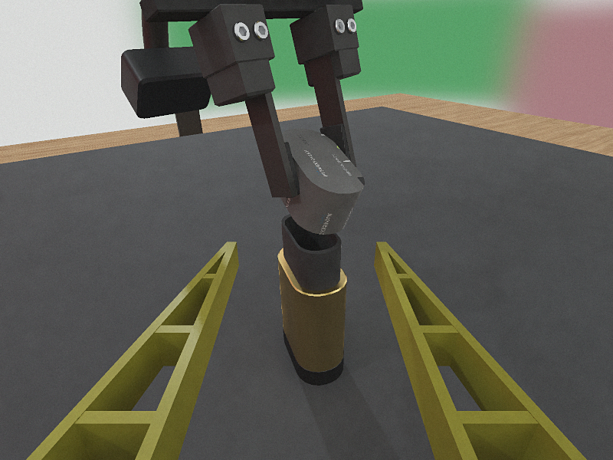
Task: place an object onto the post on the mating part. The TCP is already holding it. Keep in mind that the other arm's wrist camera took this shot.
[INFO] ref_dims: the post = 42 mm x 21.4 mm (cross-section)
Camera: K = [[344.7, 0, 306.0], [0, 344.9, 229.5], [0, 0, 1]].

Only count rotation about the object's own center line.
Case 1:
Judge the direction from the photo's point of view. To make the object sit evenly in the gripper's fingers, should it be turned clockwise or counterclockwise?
counterclockwise
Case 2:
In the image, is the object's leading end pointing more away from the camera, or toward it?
away
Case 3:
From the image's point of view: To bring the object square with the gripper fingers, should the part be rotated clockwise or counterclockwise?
counterclockwise
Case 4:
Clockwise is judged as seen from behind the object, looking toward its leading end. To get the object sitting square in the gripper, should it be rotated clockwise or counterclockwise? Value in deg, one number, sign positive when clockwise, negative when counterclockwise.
-19
